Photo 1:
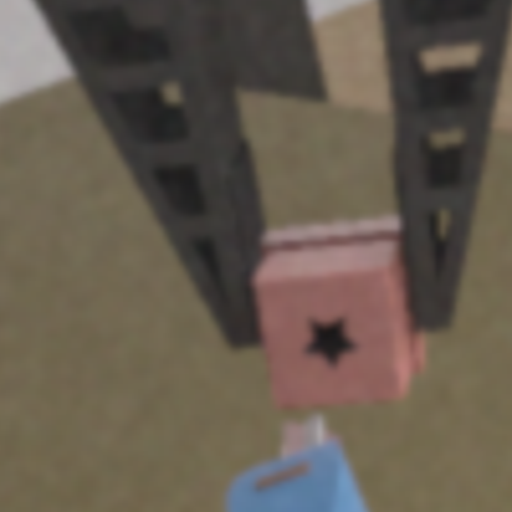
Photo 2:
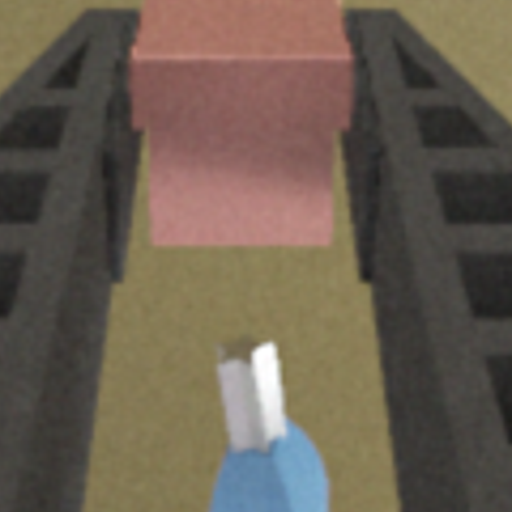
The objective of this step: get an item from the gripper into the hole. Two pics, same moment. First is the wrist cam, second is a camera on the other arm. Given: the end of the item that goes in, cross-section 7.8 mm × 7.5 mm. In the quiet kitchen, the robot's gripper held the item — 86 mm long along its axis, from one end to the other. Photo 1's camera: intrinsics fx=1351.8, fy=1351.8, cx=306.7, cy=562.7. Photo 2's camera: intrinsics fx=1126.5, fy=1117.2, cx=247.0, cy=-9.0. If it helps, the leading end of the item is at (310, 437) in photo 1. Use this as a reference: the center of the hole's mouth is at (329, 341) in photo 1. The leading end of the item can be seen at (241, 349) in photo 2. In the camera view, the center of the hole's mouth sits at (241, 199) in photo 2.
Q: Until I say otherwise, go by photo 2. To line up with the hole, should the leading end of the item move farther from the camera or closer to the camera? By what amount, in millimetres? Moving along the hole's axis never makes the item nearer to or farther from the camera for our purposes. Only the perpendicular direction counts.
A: 4.8 mm closer

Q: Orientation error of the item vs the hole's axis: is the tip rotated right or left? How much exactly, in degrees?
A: 8° left

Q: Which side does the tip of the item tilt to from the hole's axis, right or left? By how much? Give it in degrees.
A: 8° left

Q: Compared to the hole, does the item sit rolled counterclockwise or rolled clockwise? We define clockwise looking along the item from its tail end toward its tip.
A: Counterclockwise

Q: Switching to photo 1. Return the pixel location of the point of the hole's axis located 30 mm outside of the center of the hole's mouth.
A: (300, 416)

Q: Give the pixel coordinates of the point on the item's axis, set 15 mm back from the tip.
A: (309, 482)

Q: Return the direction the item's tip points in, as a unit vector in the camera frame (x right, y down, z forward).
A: [0.01, -0.46, 0.89]

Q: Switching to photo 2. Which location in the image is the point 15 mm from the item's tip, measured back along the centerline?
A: (256, 438)

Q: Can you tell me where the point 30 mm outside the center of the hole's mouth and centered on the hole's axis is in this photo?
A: (241, 399)

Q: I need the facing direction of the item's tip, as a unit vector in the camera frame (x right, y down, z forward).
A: [-0.14, -0.93, -0.33]

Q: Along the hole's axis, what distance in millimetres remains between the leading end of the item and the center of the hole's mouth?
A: 25.8 mm

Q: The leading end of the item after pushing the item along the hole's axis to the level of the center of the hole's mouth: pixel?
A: (241, 180)

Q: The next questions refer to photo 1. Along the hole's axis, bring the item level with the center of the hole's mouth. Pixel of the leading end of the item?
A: (333, 371)
